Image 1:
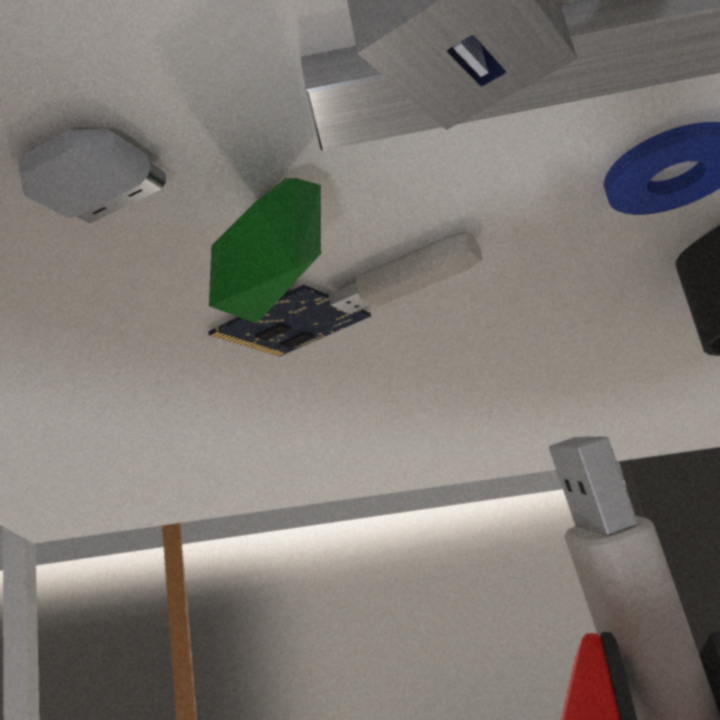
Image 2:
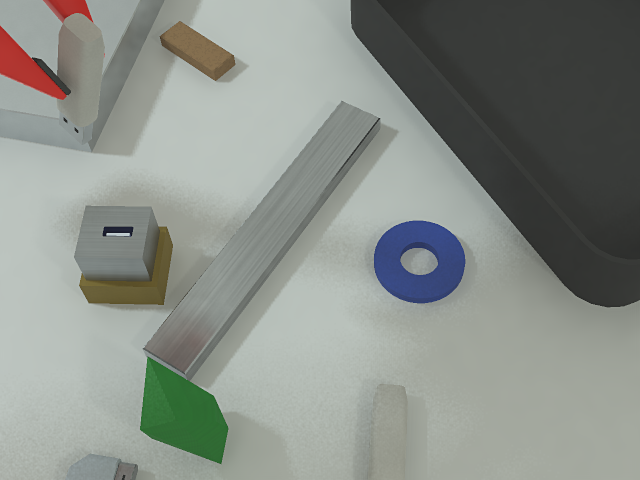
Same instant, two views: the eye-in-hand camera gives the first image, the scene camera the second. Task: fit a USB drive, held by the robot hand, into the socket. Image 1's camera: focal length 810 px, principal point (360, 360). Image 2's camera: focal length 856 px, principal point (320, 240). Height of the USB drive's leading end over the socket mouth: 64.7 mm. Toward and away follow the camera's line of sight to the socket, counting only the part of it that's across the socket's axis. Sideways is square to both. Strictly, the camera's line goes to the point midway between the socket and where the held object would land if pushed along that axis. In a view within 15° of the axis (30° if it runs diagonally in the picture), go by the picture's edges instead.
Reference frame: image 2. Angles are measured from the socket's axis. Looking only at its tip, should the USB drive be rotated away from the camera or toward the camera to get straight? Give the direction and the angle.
Toward the camera, 10°

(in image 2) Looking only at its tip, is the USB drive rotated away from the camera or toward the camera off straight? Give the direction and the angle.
Away from the camera, 10°

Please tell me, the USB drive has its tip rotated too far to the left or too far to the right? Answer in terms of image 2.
Too far to the left.

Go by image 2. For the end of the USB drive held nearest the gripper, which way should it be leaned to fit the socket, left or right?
left

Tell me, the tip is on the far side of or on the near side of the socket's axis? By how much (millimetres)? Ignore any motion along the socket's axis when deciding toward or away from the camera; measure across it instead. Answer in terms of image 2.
near side, 0.1 mm

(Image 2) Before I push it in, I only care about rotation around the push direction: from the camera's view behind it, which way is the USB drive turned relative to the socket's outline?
Clockwise

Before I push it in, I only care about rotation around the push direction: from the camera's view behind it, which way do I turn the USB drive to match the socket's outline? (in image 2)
Counterclockwise

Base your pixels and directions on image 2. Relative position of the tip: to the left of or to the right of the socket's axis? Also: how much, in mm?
0.0 mm
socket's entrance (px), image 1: (477, 61)
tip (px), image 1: (576, 441)
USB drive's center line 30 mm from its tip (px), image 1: (650, 655)
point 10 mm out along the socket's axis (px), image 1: (490, 111)
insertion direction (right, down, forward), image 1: [-0.16, -0.92, 0.35]
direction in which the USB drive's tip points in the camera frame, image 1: [-0.31, -0.95, 0.07]
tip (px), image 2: (75, 131)
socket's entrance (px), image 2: (117, 231)
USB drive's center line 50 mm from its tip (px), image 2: (82, 35)
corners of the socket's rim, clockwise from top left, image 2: (104, 226), (133, 226), (131, 236), (102, 236)
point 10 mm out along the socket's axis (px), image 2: (112, 218)
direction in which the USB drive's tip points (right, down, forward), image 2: [-0.28, 0.48, 0.83]
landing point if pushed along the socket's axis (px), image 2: (118, 231)
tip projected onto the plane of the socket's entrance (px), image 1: (476, 62)
